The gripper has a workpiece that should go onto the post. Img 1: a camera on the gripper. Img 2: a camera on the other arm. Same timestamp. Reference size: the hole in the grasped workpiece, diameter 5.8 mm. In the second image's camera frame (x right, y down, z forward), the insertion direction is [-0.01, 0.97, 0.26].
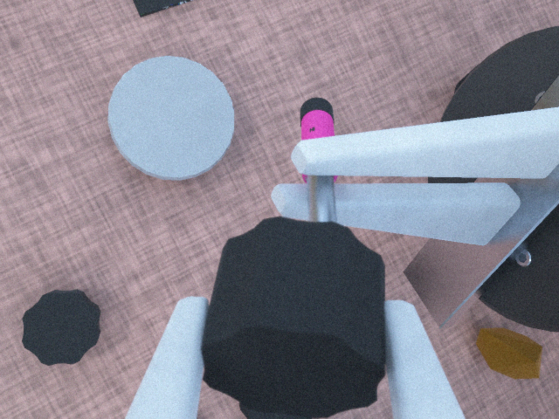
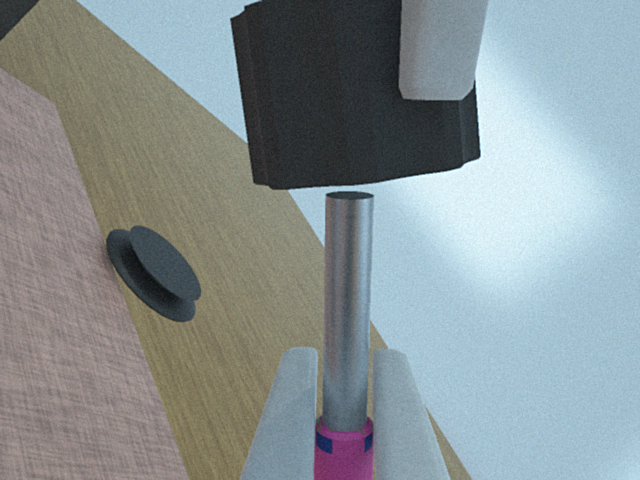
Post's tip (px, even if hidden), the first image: x=325, y=277
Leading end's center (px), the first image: x=302, y=270
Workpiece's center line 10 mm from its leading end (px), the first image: x=296, y=322
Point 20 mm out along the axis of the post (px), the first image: x=331, y=379
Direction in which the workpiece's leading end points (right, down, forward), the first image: [0.12, -0.73, 0.67]
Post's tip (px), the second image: x=349, y=195
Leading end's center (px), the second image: x=365, y=171
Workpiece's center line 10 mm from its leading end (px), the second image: x=356, y=86
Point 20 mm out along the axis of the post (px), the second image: x=354, y=8
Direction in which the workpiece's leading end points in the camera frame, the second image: [0.12, 0.97, 0.20]
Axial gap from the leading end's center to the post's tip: 1.9 mm
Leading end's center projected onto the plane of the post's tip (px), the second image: x=365, y=187
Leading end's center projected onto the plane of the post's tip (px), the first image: x=301, y=261
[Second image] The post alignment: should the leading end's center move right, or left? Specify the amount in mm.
1.8 mm left
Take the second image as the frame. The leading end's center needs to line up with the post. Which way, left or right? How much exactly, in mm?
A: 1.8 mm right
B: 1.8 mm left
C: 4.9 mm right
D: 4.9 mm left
B
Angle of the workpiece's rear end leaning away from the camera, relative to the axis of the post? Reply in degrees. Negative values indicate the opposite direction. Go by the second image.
+2.8
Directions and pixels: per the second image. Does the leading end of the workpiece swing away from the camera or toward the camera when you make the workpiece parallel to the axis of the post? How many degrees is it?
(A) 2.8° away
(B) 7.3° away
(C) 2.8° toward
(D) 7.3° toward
A
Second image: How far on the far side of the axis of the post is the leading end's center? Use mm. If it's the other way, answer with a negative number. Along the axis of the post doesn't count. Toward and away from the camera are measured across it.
+5.3
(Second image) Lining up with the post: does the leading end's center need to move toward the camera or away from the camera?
Toward
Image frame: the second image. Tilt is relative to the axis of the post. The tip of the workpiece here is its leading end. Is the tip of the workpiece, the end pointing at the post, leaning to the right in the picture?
Yes
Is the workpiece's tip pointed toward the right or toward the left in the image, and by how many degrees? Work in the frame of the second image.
Toward the right, 7.8°
